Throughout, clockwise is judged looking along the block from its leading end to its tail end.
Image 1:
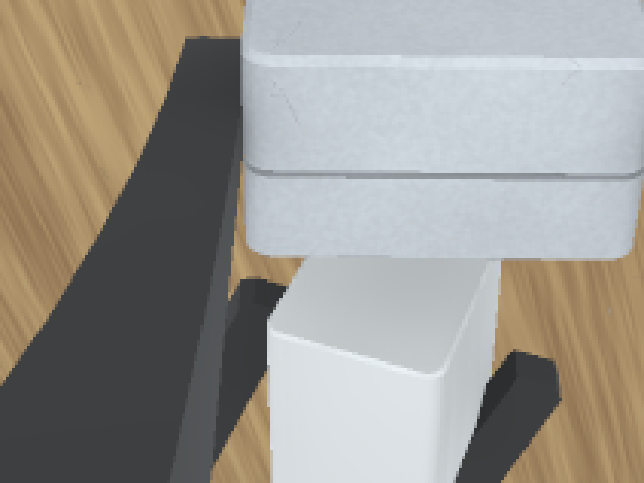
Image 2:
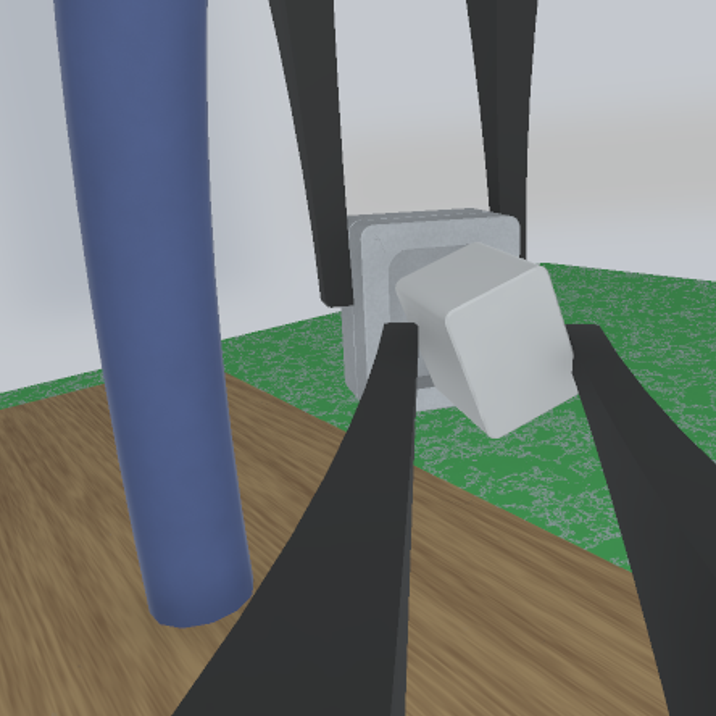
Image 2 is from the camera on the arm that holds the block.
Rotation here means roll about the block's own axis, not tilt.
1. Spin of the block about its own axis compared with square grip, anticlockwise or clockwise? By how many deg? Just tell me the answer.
21.9 degrees clockwise

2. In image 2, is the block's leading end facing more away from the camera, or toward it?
Away
